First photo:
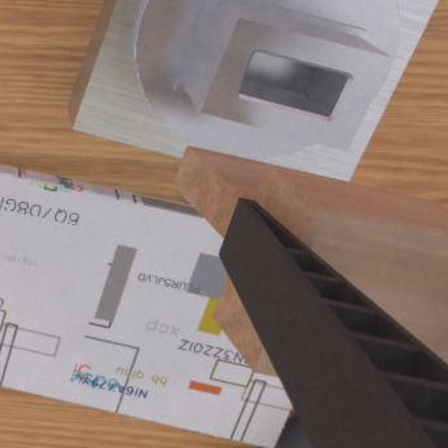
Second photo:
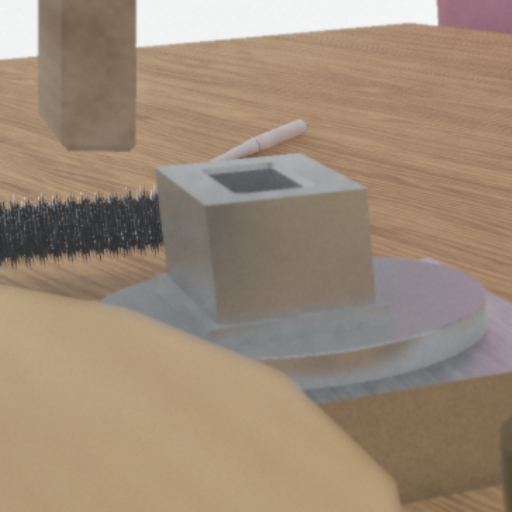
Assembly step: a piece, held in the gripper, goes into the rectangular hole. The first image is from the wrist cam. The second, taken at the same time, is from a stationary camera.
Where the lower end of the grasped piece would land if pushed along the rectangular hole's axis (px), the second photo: (91, 182)
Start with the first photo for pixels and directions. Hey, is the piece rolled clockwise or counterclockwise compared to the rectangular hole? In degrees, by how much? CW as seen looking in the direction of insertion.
Counterclockwise, 1°
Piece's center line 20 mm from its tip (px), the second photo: (85, 23)
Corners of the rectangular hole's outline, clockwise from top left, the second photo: (205, 169), (271, 163), (310, 185), (240, 192)
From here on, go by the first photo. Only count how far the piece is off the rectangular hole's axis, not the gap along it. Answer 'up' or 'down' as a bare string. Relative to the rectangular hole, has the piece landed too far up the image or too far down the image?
down
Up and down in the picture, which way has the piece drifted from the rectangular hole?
Down
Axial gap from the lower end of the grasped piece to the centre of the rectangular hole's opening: 8.5 mm
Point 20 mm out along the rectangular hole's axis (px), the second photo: (245, 66)
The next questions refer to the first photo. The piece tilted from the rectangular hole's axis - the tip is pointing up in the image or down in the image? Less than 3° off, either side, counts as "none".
Down
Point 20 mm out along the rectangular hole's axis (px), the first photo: (321, 111)
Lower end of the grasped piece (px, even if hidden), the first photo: (223, 174)
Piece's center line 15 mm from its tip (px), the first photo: (246, 194)
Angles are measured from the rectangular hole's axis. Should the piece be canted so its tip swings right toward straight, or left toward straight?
Right
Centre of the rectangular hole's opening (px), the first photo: (293, 85)
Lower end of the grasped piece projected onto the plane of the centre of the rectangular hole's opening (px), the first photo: (215, 161)
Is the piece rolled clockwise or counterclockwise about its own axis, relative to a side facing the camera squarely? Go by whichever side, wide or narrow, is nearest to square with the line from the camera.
Counterclockwise
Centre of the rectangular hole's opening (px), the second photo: (256, 177)
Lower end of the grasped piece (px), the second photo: (85, 135)
